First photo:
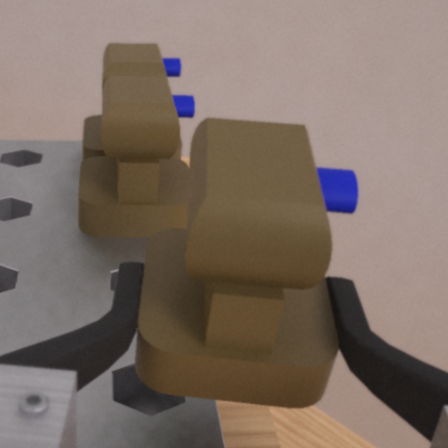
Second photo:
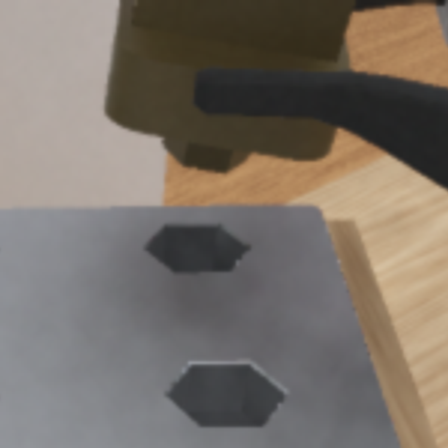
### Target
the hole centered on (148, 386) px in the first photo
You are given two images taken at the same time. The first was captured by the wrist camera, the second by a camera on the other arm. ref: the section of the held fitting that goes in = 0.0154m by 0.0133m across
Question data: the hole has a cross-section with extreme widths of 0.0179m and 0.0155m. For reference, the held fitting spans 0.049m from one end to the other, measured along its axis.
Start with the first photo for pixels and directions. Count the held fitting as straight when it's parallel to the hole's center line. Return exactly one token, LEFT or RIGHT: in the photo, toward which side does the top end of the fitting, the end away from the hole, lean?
RIGHT
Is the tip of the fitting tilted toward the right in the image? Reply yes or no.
no
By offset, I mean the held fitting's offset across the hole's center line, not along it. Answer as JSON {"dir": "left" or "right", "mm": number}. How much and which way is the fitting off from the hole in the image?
{"dir": "right", "mm": 15.0}
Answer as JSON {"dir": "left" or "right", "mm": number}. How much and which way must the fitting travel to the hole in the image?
{"dir": "left", "mm": 15.0}
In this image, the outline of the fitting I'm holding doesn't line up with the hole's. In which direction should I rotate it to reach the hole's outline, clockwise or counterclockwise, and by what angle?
Counterclockwise, 7°.
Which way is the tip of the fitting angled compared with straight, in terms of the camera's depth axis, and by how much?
Away from the camera, 8°
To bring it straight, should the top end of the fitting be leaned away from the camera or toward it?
Lean it 8 degrees away from the camera.
